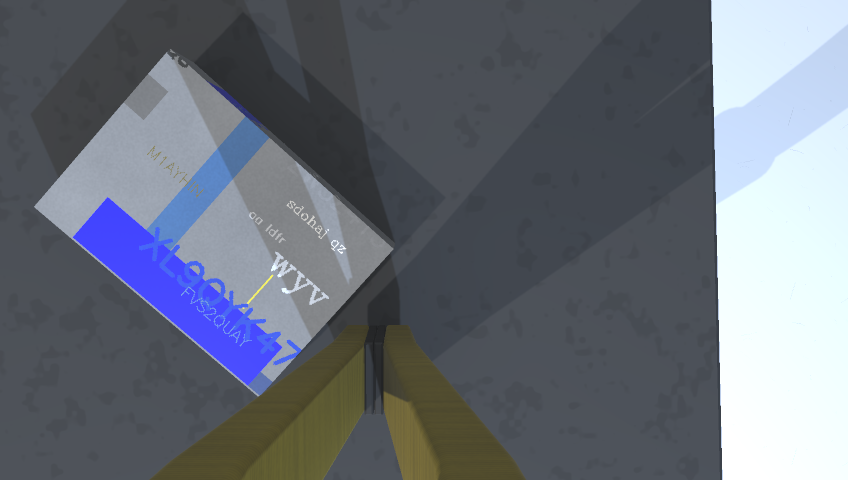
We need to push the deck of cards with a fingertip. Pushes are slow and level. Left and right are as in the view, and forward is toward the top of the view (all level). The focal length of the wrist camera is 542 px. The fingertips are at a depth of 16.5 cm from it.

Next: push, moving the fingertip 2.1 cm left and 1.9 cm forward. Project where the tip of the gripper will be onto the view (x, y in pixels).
(307, 297)

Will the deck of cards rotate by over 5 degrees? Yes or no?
No
